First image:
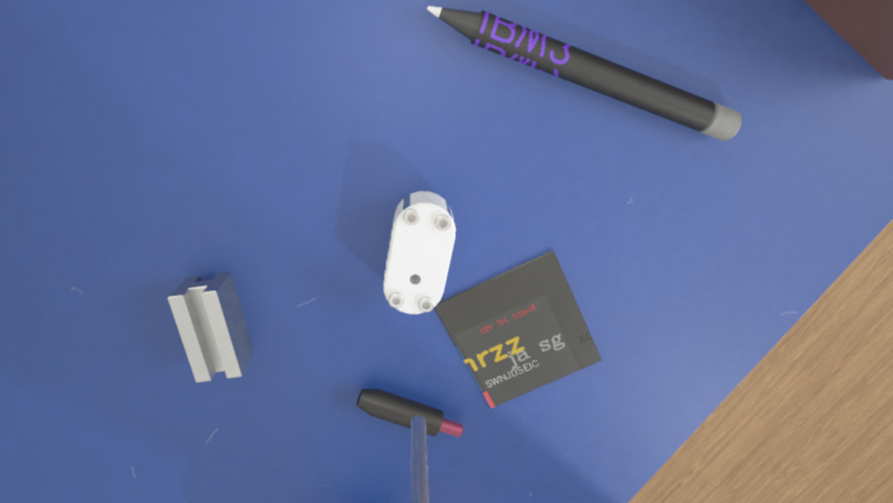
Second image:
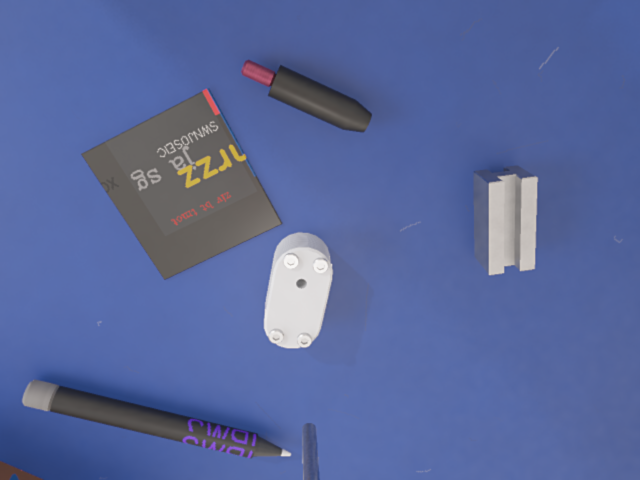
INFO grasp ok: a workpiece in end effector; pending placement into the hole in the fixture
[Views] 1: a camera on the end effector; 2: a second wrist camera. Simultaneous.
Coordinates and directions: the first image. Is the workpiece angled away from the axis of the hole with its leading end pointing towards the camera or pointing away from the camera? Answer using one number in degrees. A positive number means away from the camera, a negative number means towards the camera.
-4.4

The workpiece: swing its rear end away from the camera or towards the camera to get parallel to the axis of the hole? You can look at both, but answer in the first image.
towards
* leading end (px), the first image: (418, 420)
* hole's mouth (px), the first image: (415, 279)
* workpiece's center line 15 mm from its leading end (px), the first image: (419, 473)
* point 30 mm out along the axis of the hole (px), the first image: (415, 320)
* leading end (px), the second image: (308, 428)
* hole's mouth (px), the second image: (301, 283)
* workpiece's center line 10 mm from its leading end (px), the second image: (310, 456)
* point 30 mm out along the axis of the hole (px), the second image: (304, 325)
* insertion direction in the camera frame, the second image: [-0.06, -0.37, 0.93]
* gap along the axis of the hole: 77.2 mm
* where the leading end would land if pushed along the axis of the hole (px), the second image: (300, 283)
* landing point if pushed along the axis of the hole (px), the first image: (415, 279)
